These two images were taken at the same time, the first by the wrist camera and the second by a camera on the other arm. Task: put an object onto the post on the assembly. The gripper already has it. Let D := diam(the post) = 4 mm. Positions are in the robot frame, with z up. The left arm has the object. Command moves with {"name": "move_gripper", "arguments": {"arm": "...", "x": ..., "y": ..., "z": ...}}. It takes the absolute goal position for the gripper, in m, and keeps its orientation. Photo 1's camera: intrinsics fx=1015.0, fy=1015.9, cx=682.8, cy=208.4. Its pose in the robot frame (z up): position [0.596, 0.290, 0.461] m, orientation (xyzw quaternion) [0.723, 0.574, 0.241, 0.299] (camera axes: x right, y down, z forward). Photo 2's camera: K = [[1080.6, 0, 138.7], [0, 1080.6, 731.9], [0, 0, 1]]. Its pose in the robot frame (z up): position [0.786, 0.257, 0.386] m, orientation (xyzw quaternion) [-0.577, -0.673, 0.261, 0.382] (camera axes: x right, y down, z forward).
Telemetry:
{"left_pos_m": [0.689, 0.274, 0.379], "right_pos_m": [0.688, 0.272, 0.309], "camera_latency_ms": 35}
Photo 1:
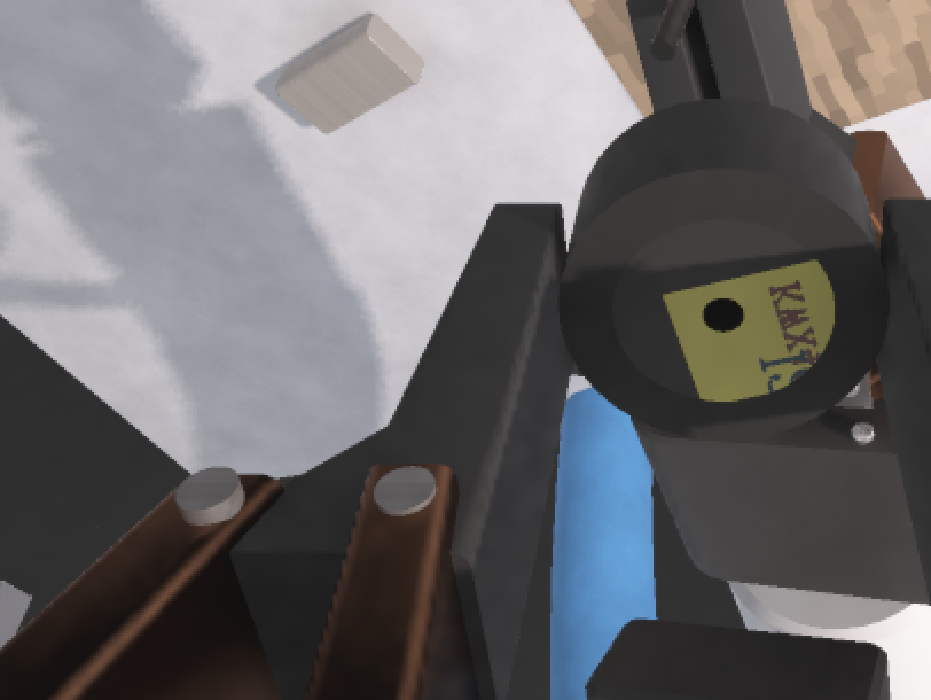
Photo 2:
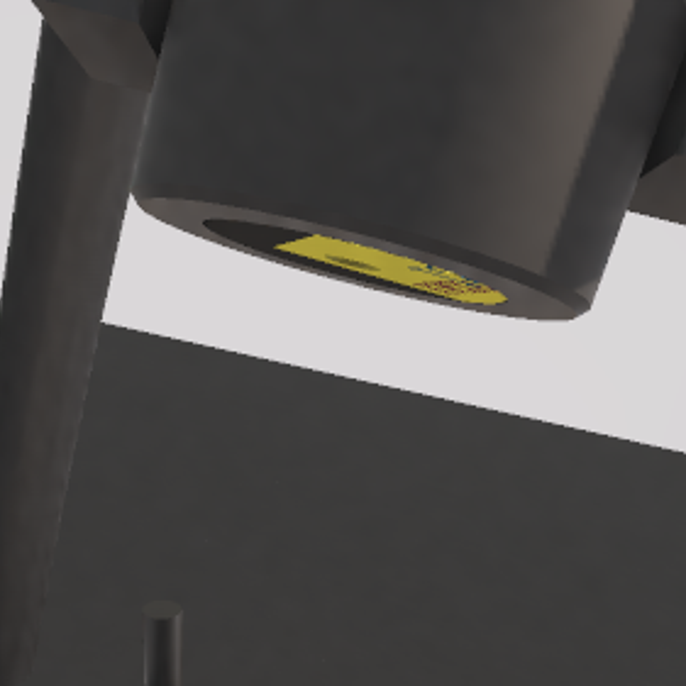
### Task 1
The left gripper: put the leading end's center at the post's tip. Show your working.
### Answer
Now at [0.689, 0.274, 0.379]
Move by [-0.003, -0.008, -0.037]
x: 0.689 - 0.003 = 0.686
y: 0.274 - 0.008 = 0.266
z: 0.379 - 0.037 = 0.342
Answer: {"name": "move_gripper", "arguments": {"arm": "left", "x": 0.686, "y": 0.266, "z": 0.342}}
